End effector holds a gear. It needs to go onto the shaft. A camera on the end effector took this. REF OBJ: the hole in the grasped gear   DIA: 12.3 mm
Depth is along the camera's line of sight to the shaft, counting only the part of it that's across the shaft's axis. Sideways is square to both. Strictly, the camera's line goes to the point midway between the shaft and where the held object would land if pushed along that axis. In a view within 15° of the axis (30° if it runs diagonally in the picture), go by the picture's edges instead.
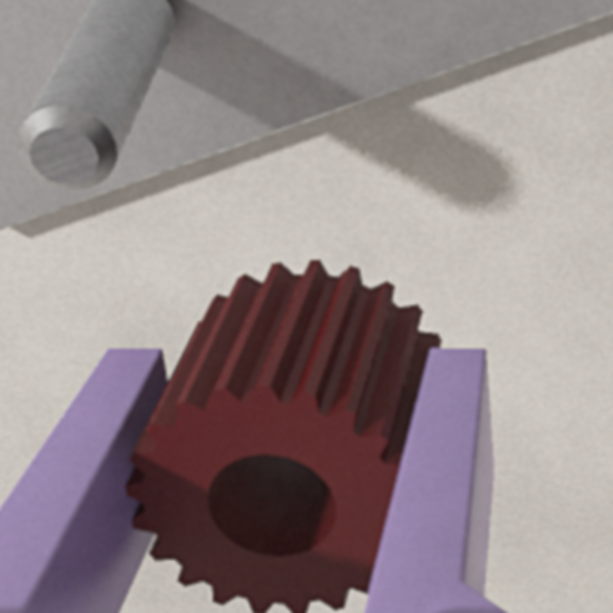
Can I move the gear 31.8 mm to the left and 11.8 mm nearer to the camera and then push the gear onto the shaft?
No. Tilt the gear's tail end 6° to the right, pivoting on its leading end. Then make that move, and push it straight on.
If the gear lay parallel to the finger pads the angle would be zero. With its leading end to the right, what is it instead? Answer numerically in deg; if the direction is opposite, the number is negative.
0
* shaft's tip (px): (63, 156)
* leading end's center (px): (320, 370)
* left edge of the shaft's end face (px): (30, 146)
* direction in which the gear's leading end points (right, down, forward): [0.00, -0.44, 0.90]
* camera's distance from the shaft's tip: 18.0 cm
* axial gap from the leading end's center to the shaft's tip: 8.4 mm
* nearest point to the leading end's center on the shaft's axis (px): (42, 198)
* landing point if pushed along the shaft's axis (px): (328, 324)
